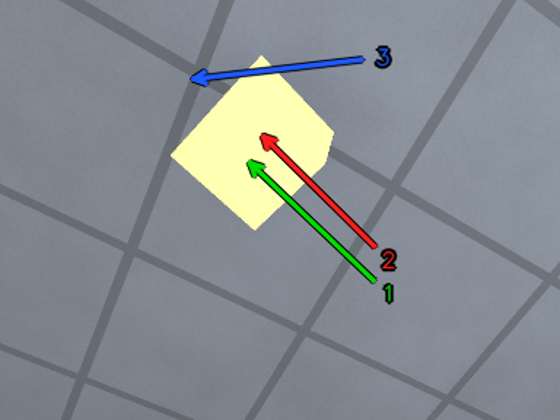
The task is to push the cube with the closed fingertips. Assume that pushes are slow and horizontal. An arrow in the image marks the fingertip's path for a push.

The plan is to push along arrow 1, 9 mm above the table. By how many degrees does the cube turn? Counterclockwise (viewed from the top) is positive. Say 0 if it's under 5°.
-44
